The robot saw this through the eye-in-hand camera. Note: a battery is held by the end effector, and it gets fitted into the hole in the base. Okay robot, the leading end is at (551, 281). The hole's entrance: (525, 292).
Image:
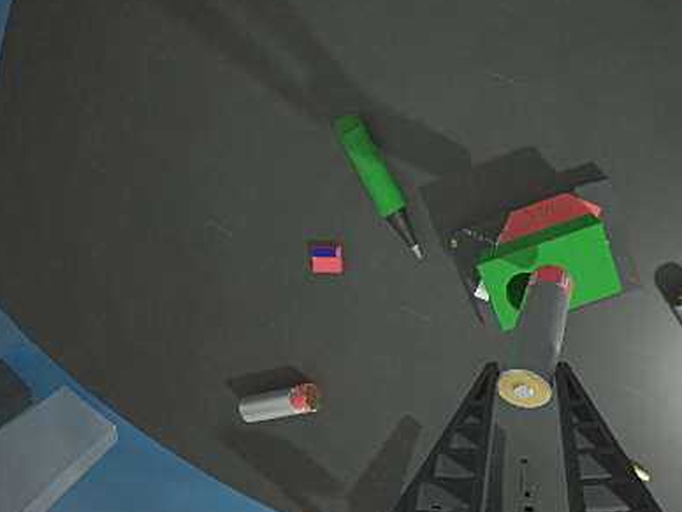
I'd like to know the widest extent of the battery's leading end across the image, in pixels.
43
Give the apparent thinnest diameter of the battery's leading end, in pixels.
34
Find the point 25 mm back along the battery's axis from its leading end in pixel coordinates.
(542, 314)
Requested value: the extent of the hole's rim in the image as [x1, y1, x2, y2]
[505, 272, 546, 311]
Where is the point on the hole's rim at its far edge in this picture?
(527, 311)
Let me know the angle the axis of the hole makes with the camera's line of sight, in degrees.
20
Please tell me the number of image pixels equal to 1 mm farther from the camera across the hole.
1.8
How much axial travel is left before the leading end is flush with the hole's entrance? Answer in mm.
Can't tell exactly from this far: roughly 1 to 25 mm. A closer look would help.
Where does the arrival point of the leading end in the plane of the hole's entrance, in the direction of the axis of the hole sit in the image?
(549, 272)
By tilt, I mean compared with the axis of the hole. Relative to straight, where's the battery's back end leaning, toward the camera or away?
It's leaning away from the camera.
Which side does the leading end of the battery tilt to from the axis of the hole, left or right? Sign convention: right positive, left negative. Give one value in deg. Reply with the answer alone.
+12
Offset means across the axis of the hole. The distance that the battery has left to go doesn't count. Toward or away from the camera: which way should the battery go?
Away from the camera
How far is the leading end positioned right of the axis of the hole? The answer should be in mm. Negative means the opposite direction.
+13.2
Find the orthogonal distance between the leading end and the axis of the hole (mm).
16.7
